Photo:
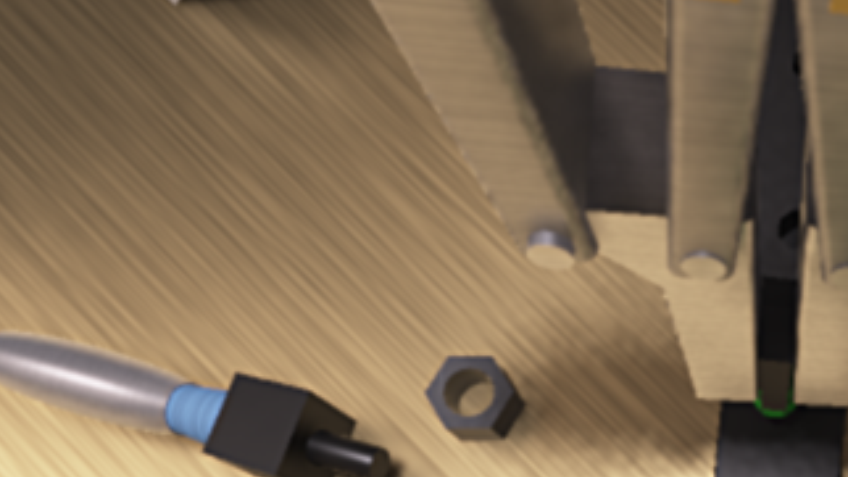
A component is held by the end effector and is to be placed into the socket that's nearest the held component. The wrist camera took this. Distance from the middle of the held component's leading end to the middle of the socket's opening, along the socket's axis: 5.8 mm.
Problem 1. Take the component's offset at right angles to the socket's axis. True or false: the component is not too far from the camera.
True
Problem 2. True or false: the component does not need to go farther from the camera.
False
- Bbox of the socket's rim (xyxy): [762, 383, 807, 426]
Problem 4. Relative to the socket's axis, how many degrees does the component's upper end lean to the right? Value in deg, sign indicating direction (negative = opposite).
6
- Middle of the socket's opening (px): (784, 404)
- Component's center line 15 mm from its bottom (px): (776, 356)
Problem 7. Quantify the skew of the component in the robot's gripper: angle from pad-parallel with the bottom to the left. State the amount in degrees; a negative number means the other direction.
0
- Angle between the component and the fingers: 0 degrees
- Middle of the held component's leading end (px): (775, 398)
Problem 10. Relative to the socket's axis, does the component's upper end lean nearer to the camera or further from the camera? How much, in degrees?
1 degree further
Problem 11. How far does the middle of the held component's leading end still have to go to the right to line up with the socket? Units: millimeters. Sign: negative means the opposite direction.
1.3
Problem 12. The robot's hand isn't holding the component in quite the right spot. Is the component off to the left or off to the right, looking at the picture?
It's off to the left.
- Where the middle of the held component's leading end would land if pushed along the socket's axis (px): (778, 410)
